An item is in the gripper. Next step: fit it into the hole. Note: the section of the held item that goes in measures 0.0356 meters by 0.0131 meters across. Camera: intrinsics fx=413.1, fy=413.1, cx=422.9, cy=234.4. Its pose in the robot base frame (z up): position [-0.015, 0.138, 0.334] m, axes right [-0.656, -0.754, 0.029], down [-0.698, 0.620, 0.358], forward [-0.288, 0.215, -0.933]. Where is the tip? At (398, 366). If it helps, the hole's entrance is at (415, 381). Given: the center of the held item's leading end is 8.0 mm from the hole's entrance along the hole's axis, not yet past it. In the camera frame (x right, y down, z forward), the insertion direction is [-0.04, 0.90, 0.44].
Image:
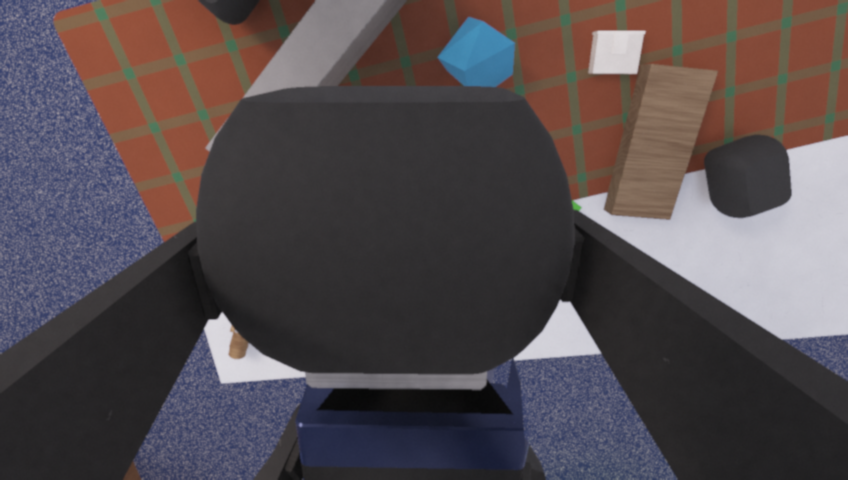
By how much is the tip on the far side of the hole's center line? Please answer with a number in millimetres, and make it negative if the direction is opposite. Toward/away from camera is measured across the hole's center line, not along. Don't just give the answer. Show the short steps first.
Tip at (398, 366), hole at (415, 381)
Gap along the axis ≈ 8.0 mm
Pushed straight in, it lands at (398, 394)
Its miss has a component of 13.2 px closer to the camera
Scale that way ≈ 3.41 px/mm
Offset = 13.2 / 3.41 = 3.9 mm
So: -3.9

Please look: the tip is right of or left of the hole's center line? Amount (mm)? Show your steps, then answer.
Tip at (398, 366), hole at (415, 381)
Gap along the axis ≈ 8.0 mm
Pushed straight in, it lands at (398, 394)
Its miss has a component of 17.3 px left
Scale that way ≈ 4.42 px/mm
Offset = 17.3 / 4.42 = 3.9 mm
So: left, 3.9 mm

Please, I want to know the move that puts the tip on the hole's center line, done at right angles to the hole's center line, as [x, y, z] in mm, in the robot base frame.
[-2.5, -3.1, -3.8]

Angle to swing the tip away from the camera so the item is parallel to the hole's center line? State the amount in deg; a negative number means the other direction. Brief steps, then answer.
If it were straight, the item would be seen about 46° from end-on
It's seen about 49° from end-on
Its back end leans 49 - 46 = 3° farther from the camera, so its tip points closer to the camera
So: 3

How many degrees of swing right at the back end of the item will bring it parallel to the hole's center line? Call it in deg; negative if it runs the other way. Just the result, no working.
2

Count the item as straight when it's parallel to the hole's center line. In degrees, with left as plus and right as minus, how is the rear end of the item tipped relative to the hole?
+2°

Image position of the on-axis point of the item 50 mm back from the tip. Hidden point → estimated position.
(390, 128)

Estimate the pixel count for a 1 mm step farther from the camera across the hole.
3.3

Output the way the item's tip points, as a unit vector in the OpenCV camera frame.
[0.00, 0.92, 0.40]
